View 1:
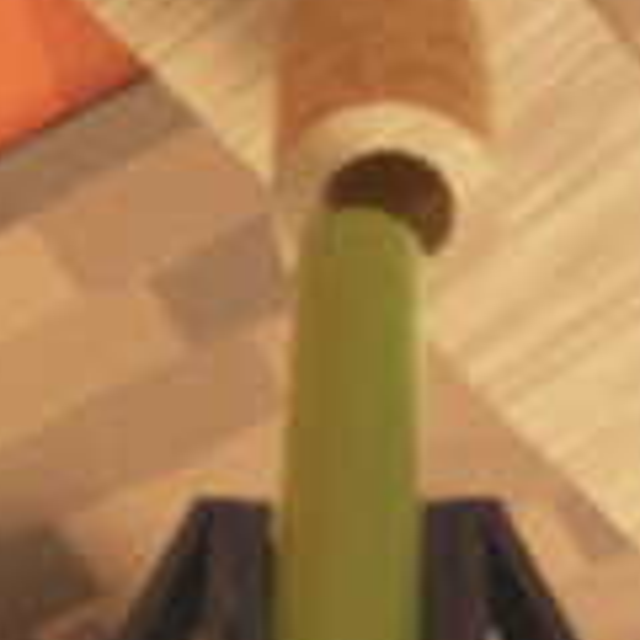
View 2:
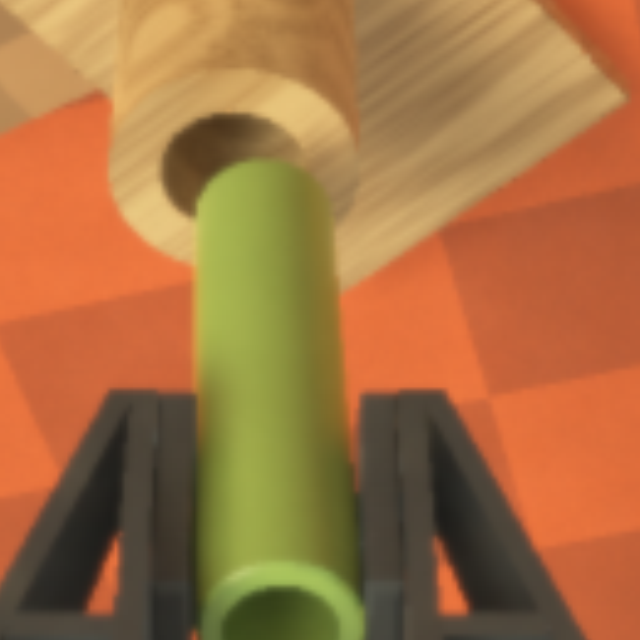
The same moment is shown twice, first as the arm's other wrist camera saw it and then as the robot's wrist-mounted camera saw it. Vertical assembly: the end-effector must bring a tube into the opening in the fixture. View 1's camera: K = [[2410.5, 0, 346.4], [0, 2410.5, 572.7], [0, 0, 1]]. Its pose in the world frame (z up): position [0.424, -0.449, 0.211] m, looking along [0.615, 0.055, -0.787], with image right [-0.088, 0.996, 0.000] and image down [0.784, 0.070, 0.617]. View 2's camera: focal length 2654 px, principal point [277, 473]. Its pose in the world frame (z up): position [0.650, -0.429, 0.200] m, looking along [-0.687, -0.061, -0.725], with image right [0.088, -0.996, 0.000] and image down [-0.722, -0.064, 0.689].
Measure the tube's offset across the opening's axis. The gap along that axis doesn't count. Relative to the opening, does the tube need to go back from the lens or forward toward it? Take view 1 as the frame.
Forward toward the lens, 0.7 mm.

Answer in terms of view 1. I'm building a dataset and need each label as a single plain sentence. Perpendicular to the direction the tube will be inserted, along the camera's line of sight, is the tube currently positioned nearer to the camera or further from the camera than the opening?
It is positioned further from the camera.

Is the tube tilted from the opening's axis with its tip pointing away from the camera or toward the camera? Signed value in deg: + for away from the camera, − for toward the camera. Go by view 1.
-7

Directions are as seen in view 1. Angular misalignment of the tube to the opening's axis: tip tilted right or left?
Right

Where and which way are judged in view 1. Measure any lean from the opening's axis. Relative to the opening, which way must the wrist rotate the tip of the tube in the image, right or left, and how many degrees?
Left, 2 degrees
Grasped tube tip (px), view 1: [358, 261]
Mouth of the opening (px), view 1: [387, 211]
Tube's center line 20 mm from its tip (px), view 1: [353, 422]
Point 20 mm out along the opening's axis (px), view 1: [390, 339]
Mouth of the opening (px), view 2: [234, 173]
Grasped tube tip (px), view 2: [264, 219]
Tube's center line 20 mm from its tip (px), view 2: [270, 367]
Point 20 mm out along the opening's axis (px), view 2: [231, 339]
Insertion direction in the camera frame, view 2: [0.00, -0.69, 0.72]
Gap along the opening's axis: 6.9 mm
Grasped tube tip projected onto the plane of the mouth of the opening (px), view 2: [264, 164]
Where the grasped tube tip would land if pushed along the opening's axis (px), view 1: [358, 219]

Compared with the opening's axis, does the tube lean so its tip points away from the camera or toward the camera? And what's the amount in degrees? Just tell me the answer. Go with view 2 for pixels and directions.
Away, 7°

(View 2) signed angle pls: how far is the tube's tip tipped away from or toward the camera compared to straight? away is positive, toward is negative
+7°

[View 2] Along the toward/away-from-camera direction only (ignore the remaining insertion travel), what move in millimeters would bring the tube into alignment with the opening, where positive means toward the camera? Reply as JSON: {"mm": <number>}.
{"mm": -0.8}

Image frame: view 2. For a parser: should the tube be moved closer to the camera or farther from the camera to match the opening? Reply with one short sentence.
It should be moved farther from the camera.

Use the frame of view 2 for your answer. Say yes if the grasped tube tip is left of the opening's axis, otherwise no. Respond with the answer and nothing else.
No

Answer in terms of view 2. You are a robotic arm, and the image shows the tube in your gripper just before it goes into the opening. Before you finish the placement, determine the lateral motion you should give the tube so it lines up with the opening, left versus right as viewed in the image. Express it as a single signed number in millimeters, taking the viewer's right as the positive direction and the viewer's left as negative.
-2.4 mm
